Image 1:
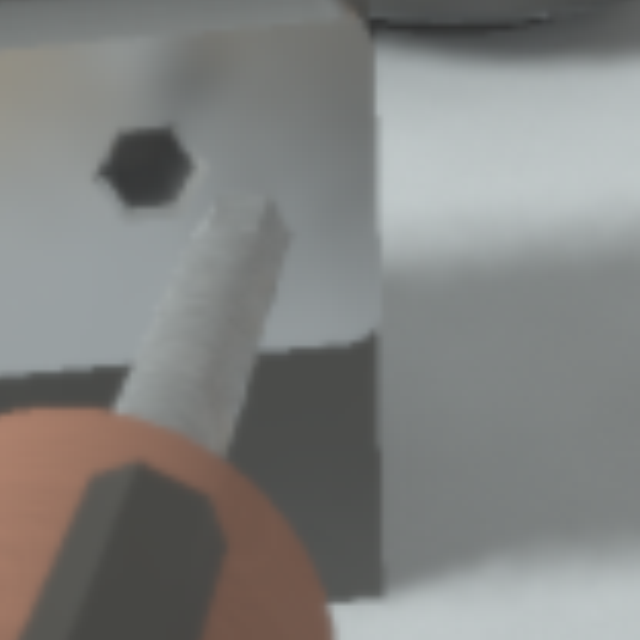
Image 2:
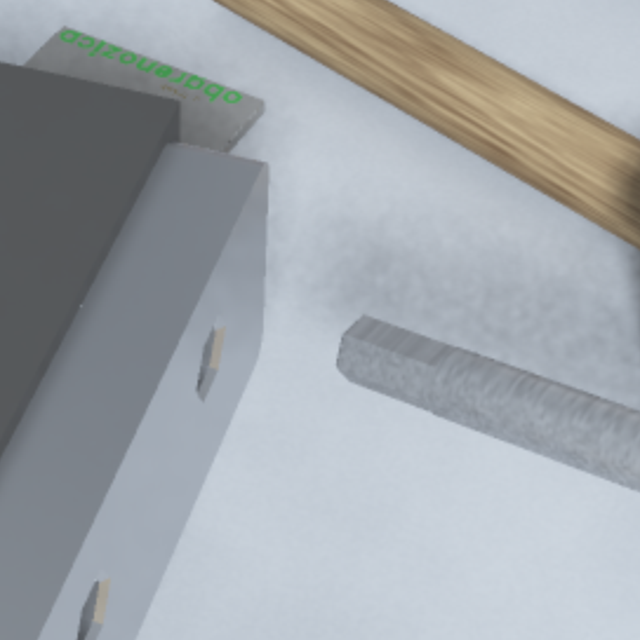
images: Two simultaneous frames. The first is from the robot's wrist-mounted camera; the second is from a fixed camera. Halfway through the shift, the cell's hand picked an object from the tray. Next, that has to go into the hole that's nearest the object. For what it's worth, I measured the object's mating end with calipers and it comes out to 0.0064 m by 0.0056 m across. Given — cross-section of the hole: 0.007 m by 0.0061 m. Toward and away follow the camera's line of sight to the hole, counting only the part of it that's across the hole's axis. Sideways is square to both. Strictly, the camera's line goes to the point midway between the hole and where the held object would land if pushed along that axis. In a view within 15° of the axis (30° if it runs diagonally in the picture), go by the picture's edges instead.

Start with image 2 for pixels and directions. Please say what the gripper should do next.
Tilt the object's back end 5.9° toward the top of the picture and 20.2° away from the viewer, pivoting on its tip. Twist it 3.5° anticlockwise, as seen from its back end. Move the object 4 mm toward the bottom of the picture and 2 mm toward the viewer. Then guide it straight in.
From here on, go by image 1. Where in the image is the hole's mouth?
(150, 174)
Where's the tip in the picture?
(245, 230)
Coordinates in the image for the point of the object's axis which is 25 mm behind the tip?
(198, 353)
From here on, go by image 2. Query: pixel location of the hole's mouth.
(211, 358)
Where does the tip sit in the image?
(353, 347)
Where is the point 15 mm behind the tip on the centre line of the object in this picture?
(496, 399)
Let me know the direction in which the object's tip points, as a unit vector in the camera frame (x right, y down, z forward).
[-0.77, -0.29, 0.57]
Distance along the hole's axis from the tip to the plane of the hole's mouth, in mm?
12 mm
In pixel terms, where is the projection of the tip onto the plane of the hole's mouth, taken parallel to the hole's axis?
(226, 316)
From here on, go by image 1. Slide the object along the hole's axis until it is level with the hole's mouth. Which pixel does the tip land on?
(210, 155)
